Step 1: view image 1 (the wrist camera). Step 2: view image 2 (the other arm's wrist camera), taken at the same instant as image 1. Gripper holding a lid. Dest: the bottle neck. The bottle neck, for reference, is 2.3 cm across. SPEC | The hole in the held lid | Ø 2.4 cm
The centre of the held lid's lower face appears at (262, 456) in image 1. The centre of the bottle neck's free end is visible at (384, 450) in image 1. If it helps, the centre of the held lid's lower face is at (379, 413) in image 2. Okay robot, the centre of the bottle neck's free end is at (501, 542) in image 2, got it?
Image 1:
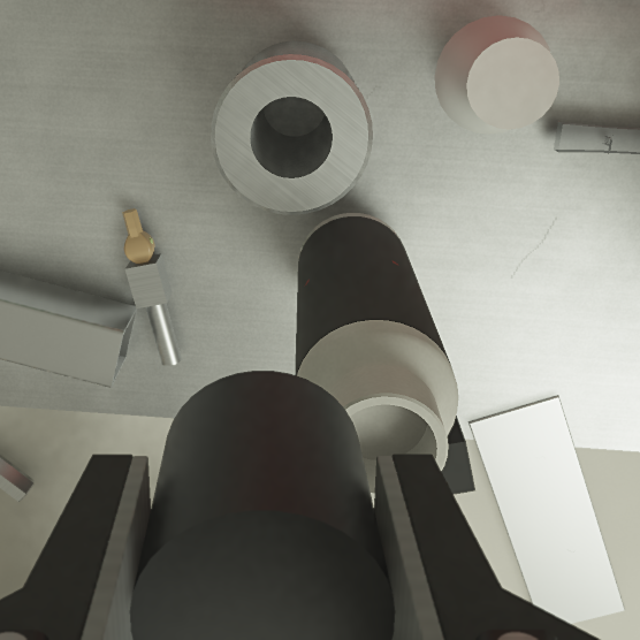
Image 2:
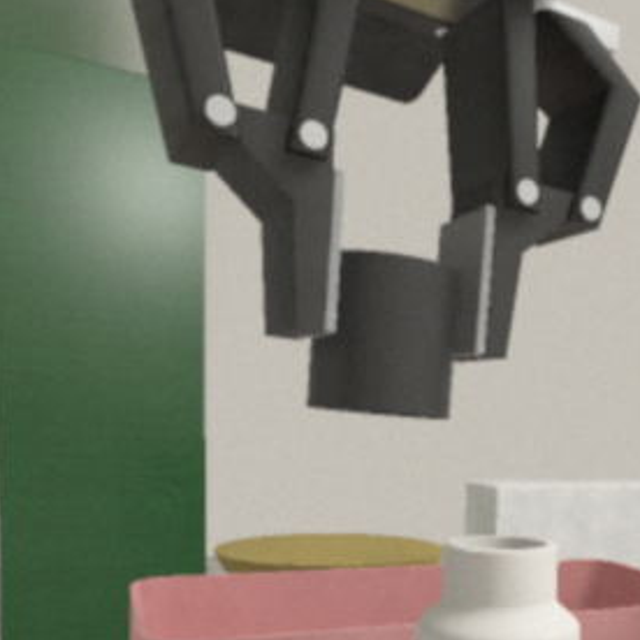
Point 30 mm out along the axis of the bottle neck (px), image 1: (406, 573)
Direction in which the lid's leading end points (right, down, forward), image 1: [0.00, -0.29, 0.96]
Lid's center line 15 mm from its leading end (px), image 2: (384, 339)
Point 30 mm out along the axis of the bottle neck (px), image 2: (506, 394)
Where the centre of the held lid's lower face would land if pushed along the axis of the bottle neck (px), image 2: (376, 536)
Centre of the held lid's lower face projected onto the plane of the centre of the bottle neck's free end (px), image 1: (270, 372)

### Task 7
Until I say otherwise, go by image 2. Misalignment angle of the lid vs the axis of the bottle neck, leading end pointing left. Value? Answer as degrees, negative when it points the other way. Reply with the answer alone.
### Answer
3

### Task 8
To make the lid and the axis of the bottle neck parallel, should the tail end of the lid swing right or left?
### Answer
Left

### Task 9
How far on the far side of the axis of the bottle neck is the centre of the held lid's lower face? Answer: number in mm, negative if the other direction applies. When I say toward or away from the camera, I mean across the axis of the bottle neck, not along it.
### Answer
5

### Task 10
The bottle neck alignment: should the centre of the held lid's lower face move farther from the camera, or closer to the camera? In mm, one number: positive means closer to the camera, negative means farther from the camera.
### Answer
5
